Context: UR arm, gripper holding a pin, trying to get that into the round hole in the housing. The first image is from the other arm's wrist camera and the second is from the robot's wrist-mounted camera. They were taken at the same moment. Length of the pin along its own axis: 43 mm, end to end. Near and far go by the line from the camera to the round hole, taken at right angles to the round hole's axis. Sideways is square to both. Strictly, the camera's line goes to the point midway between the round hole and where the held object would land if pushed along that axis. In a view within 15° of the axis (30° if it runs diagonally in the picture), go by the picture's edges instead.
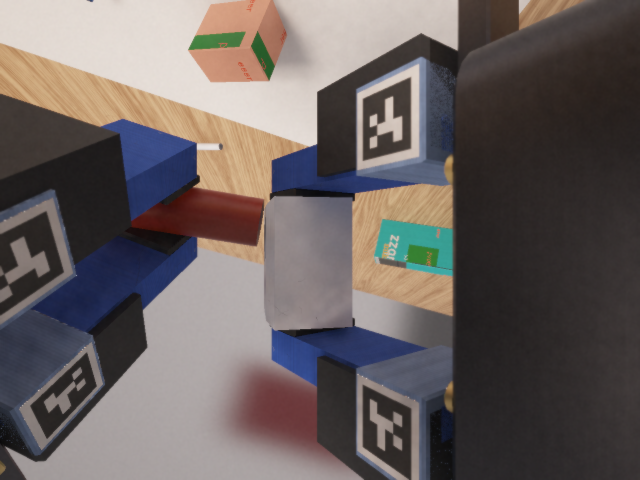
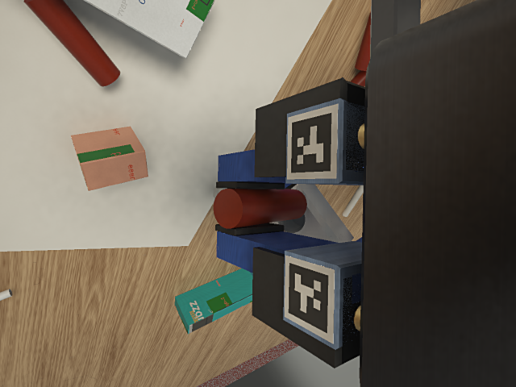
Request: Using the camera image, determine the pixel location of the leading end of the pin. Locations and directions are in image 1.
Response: (260, 222)
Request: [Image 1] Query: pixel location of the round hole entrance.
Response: (264, 238)
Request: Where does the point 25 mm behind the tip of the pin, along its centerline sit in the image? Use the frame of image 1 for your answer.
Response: (167, 207)
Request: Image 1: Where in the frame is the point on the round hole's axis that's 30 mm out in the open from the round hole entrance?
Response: (154, 238)
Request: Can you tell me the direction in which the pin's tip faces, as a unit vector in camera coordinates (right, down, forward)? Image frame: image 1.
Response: [0.98, 0.16, 0.10]
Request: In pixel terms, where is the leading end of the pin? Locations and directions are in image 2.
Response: (293, 204)
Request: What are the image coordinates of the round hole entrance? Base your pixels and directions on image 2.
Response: (290, 218)
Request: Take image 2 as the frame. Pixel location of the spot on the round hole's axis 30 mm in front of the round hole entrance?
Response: (260, 232)
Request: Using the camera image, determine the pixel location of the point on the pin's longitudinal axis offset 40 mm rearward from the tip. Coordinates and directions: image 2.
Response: (233, 208)
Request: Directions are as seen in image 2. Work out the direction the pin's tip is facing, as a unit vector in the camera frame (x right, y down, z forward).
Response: [0.61, 0.00, 0.79]
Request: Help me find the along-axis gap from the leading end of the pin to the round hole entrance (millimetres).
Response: 1.3 mm
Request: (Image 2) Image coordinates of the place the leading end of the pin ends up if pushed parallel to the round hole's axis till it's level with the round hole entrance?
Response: (294, 203)
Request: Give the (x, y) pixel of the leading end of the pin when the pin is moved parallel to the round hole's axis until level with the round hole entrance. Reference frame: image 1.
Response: (265, 222)
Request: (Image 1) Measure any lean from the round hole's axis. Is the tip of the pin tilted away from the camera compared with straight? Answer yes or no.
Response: no
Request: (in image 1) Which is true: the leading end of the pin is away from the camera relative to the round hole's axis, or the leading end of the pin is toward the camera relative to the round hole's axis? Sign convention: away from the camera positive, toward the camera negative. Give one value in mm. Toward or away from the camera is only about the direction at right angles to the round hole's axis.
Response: -5.6
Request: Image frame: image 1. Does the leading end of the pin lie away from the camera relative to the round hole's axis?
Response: no
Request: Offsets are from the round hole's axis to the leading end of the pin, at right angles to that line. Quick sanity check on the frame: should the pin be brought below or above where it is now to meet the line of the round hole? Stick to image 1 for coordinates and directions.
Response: Below
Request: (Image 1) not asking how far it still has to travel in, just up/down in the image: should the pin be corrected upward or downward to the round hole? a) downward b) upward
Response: a
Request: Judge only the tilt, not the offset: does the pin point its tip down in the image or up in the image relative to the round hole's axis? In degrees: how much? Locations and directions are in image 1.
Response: down, 9°
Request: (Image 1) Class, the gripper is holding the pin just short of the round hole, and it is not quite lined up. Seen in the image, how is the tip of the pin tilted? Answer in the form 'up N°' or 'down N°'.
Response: down 9°
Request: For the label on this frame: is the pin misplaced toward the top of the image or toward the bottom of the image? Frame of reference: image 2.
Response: Top
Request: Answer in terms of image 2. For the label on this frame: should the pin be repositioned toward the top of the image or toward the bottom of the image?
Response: Bottom
